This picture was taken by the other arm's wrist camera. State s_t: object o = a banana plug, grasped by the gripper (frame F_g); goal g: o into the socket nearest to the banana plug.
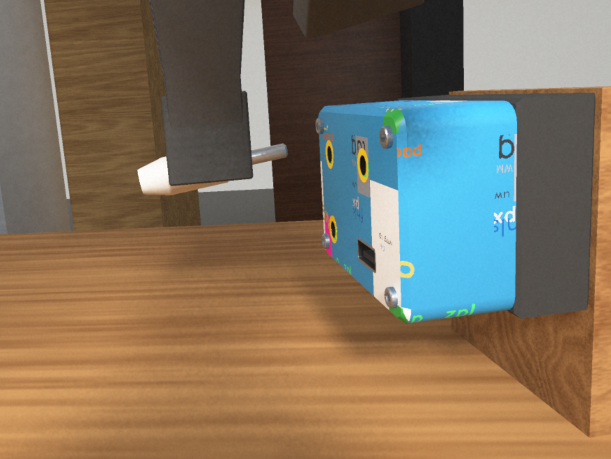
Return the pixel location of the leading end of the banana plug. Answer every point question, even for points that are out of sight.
(286, 149)

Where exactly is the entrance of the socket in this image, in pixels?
(329, 154)

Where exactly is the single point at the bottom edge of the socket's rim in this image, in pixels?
(330, 163)

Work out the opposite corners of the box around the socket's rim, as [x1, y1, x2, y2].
[327, 145, 332, 163]

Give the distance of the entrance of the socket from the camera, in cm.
17.0 cm

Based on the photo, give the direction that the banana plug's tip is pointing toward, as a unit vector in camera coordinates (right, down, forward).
[0.97, -0.22, 0.12]

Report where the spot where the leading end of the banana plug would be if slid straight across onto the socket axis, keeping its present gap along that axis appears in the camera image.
(289, 157)

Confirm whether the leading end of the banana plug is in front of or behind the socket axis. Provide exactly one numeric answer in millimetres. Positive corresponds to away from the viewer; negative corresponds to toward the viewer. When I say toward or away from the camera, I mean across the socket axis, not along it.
4

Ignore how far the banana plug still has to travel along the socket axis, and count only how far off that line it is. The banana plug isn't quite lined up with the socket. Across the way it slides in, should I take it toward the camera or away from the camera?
toward

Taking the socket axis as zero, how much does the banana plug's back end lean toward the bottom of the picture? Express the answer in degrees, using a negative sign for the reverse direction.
7

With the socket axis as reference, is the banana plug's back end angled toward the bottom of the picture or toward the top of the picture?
down

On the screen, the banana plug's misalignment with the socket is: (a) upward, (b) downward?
(a) upward

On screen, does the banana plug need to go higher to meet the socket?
No

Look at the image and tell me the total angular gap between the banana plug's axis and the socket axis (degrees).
8
